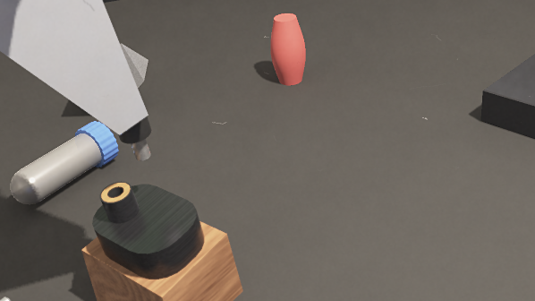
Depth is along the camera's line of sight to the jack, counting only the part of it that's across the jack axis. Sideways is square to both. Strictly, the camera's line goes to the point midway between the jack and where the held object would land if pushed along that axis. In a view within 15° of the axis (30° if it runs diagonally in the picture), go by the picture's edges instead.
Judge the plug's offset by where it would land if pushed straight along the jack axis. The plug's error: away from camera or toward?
Away from the camera.
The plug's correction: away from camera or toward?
Toward the camera.
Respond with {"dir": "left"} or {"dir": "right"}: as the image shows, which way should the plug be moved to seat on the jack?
{"dir": "left"}
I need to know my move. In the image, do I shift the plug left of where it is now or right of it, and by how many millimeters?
Left of it, 13.7 mm
